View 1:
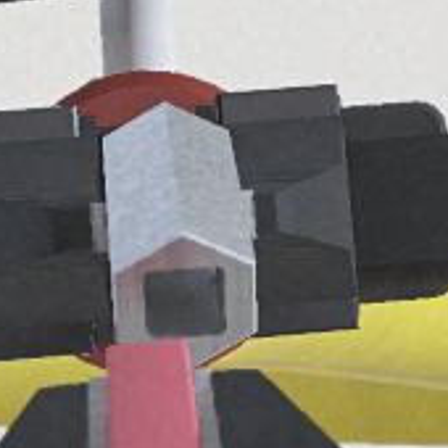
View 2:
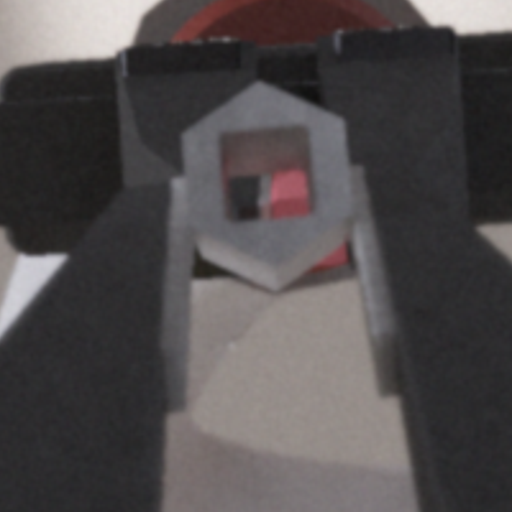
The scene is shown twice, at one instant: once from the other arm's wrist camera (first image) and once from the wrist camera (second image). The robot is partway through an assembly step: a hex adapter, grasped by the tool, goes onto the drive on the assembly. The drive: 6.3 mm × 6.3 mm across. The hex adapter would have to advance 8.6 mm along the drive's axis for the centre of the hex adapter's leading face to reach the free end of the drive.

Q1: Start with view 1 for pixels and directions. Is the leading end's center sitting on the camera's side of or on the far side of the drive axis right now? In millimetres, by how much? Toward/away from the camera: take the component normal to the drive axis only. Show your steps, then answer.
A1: Leading end at [185, 303], drive at [149, 379]
Gap along the axis ≈ 8.6 mm
Pushed straight on, it lands at [190, 340]
Its miss has a component of 34.0 px towards the camera
Scale that way ≈ 11.96 px/mm
Offset = 34.0 / 11.96 = 2.8 mm
Answer: Camera's side, 2.8 mm
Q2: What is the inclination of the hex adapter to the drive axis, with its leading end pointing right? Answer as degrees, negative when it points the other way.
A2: 0
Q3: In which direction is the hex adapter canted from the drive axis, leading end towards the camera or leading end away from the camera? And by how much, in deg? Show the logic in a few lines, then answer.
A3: Leading end at [185, 303]
20 mm back along its center line: [170, 189]
If it were straight, that would be at [174, 232]
The difference has a component of 45.1 px towards the camera
At about 10.23 px/mm, that's 45.1 / 10.23 = 4.4 mm
Its back end leans asin(4.4 / 20) = 13° that way, so its leading end points away from the camera
Answer: Away, 13 deg
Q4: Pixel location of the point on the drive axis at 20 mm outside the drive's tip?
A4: [142, 295]
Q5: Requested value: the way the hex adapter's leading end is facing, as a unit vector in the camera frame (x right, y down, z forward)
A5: [0.10, 0.44, -0.89]
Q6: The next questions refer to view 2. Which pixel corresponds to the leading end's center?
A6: [269, 211]
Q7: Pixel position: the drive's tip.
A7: [309, 231]
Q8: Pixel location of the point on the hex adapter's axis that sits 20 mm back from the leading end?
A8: [267, 181]
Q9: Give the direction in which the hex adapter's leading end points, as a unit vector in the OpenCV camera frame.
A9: [-0.01, 0.26, 0.96]
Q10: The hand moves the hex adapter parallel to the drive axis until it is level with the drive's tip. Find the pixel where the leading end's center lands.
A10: [269, 201]
